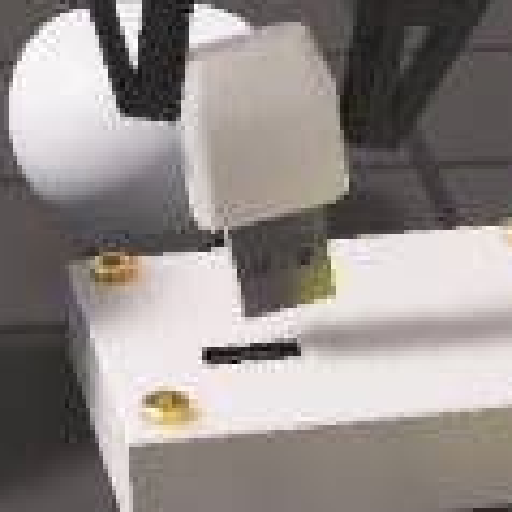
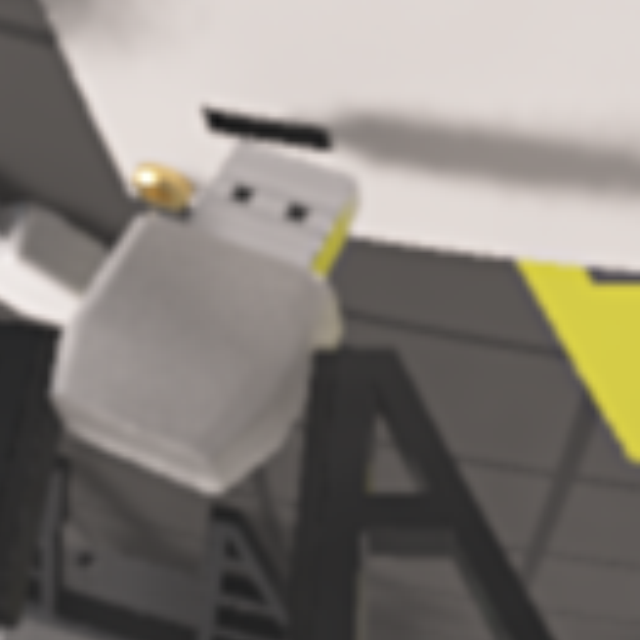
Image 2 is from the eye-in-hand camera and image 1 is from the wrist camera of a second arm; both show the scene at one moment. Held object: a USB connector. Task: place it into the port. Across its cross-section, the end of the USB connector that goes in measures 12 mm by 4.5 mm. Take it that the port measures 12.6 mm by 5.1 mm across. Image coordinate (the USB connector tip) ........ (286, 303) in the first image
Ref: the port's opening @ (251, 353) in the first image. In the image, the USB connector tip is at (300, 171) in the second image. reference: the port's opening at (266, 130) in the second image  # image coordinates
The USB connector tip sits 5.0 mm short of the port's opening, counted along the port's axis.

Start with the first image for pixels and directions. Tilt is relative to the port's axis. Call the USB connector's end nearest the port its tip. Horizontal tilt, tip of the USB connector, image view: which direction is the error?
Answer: Right

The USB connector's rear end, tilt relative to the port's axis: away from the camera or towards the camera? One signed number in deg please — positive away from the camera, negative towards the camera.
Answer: 5

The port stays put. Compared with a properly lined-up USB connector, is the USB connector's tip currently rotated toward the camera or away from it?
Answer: The tip is rotated 5° toward the camera.

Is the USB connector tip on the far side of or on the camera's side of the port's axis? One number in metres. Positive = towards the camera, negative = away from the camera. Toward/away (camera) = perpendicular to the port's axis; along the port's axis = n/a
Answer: -0.0032

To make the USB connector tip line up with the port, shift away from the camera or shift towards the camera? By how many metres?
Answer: towards, 0.0032 m

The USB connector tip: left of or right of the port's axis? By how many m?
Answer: right, 0.0044 m

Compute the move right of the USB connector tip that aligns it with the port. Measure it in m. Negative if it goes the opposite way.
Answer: -0.0044
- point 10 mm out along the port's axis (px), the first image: (252, 274)
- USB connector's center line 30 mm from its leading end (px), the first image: (244, 45)
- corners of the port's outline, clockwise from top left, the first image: (198, 348), (295, 339), (304, 357), (206, 366)
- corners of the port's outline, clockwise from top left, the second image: (198, 105), (327, 126), (334, 154), (208, 133)
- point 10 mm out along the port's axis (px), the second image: (236, 220)
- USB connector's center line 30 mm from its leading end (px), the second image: (138, 439)
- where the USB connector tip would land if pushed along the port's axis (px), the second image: (314, 126)
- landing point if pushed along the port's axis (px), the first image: (285, 341)

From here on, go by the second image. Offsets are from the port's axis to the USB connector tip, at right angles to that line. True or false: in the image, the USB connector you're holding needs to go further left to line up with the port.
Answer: True

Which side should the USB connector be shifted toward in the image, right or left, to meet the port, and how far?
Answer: Left, 4.1 mm
